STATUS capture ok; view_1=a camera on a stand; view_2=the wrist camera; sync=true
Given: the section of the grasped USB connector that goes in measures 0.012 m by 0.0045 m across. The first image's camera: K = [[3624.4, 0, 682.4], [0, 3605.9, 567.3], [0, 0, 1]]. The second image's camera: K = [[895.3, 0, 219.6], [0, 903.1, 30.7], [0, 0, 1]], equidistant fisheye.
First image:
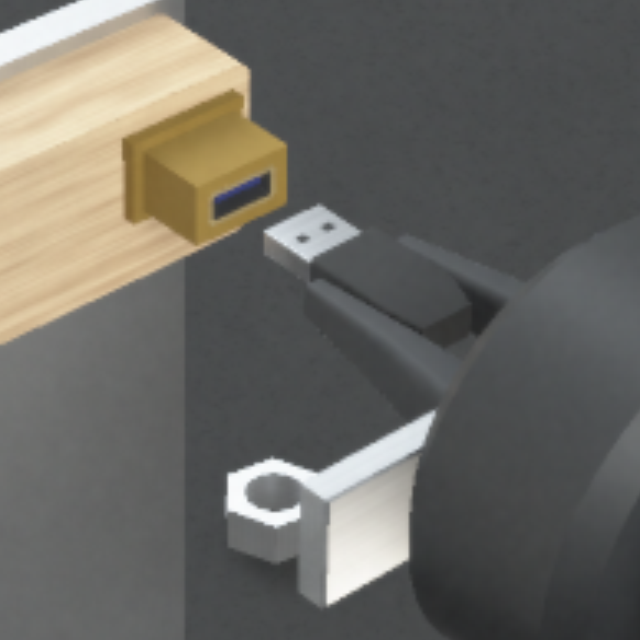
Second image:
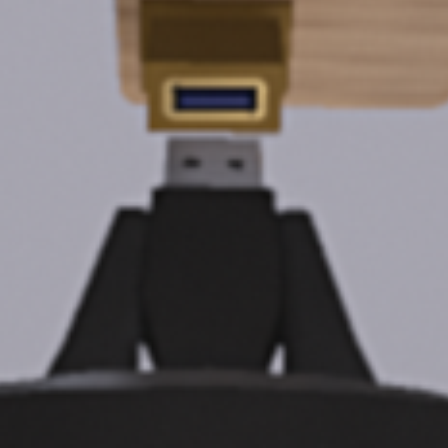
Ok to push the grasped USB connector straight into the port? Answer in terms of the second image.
Yes. It's lined up and straight, so slide it straight in.

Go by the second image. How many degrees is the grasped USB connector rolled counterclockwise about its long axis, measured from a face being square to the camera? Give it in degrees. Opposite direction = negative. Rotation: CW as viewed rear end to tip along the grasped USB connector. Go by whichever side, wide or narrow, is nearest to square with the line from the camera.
0

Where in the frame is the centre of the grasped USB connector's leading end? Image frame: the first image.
[290, 228]

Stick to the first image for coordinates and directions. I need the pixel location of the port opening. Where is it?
[242, 195]

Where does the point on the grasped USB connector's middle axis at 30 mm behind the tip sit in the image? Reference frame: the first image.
[420, 315]

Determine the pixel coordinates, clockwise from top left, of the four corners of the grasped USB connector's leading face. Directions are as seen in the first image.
[262, 230], [319, 203], [318, 226], [262, 253]

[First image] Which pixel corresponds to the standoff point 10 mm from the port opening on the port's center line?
[283, 223]

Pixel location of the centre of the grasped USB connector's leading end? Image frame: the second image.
[213, 150]

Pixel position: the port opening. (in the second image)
[214, 99]

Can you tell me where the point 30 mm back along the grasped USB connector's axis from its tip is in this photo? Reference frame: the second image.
[211, 325]

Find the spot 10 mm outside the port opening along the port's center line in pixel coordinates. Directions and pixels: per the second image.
[214, 142]

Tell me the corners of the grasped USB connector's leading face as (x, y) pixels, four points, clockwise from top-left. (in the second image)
[166, 135], [261, 136], [259, 164], [167, 163]

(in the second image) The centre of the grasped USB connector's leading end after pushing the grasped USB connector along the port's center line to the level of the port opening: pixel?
[214, 99]

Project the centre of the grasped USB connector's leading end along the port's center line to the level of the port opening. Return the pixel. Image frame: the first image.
[242, 195]
